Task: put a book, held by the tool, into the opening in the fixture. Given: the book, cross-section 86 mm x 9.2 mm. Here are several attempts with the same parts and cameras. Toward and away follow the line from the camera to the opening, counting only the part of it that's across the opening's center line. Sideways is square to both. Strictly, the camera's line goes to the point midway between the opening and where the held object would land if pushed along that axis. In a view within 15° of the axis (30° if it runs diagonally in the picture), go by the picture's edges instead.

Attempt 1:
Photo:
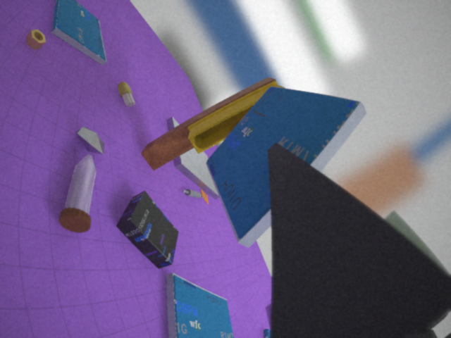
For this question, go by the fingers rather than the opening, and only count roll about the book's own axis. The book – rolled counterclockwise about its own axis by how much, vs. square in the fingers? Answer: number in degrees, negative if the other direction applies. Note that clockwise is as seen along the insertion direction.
0
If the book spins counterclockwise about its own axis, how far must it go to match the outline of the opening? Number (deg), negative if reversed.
-20
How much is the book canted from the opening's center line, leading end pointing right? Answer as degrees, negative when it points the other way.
-10
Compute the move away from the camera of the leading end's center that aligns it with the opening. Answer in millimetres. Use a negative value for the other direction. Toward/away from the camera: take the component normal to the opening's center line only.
-2.7
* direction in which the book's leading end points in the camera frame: [-0.23, -0.39, 0.89]

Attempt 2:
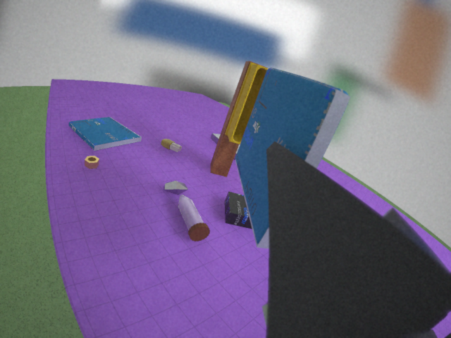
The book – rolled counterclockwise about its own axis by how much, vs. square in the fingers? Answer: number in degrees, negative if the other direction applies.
25
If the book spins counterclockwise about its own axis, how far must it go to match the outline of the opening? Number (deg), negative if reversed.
-1
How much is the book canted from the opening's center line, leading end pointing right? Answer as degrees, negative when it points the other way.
0
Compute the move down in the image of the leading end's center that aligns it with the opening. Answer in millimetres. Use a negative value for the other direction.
3.5
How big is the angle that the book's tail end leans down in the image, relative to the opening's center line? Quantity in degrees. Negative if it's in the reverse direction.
3
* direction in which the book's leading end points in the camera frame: [-0.08, -0.50, 0.86]

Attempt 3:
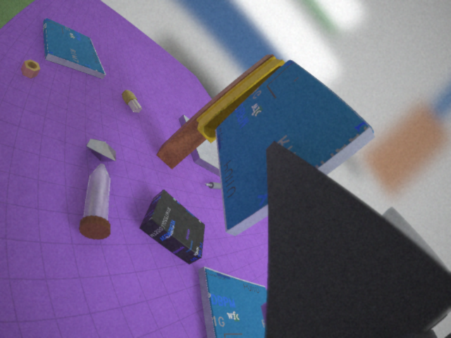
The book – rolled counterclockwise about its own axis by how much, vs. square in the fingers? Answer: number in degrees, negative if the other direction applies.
-1
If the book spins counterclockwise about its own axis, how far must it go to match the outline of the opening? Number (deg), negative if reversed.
-8
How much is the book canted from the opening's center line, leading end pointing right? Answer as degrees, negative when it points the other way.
-3
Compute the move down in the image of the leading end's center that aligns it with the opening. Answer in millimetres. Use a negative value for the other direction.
5.2
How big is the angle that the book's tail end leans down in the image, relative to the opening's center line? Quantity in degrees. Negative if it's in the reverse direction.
14
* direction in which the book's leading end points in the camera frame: [-0.09, -0.67, 0.74]

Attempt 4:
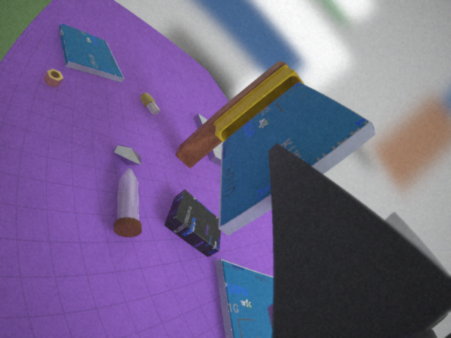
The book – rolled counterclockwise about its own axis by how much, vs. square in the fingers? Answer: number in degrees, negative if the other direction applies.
-6
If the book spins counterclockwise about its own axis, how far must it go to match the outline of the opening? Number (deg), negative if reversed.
0
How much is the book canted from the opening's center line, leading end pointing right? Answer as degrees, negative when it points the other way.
0
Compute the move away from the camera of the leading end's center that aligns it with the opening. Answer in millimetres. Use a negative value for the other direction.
-0.6
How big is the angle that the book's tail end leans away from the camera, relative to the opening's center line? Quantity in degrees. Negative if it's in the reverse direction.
0
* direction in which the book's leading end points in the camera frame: [0.00, -0.51, 0.86]

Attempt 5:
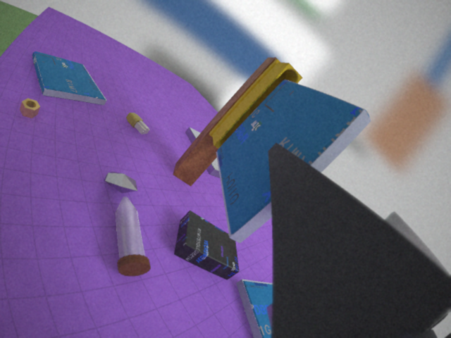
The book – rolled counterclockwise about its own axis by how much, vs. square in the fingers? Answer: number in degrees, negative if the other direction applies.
0
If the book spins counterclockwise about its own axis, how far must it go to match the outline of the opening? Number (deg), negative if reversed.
1
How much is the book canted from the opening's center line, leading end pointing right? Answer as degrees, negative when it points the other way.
-1
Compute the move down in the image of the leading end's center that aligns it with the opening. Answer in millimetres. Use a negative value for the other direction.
-6.6
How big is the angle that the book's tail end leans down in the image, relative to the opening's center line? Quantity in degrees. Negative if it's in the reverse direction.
1
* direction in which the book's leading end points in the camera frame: [-0.10, -0.48, 0.87]

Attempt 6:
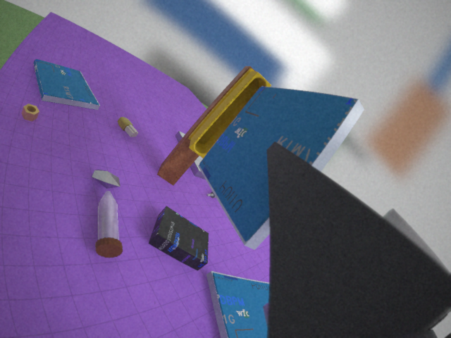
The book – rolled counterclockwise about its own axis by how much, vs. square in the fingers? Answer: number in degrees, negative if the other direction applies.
1
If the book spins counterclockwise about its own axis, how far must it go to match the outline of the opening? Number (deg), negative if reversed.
0
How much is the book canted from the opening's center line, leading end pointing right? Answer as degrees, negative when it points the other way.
-14
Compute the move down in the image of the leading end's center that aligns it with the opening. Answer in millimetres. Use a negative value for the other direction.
-4.2
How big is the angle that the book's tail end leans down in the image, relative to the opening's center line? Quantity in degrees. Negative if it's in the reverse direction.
-4
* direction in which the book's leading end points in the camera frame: [-0.31, -0.37, 0.87]

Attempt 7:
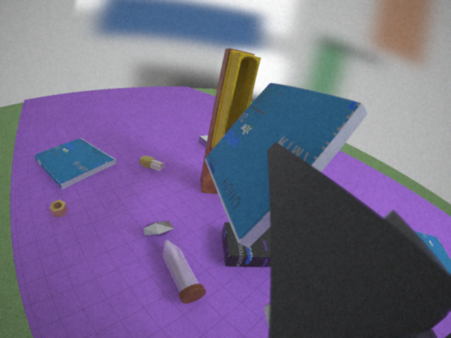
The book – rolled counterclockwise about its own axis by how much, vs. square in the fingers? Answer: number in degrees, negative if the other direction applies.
1
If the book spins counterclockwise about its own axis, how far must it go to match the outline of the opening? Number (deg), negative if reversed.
30
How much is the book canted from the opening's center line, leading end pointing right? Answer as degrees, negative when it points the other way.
-5
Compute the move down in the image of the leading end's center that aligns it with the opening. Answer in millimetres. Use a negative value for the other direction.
-9.2
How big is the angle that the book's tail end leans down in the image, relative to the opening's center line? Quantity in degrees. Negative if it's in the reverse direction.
-4
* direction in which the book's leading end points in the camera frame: [-0.23, -0.42, 0.87]

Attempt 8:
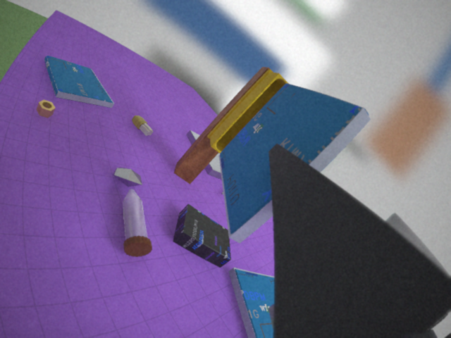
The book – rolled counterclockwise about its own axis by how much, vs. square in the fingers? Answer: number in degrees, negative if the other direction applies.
0
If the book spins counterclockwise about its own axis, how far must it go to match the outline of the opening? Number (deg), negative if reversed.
0
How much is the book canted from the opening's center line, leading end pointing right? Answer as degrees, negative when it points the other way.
0
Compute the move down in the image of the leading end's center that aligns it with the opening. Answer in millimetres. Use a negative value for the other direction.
0.0
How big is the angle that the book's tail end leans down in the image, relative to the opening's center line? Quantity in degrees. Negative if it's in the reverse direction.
0
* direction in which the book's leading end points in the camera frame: [-0.08, -0.45, 0.89]
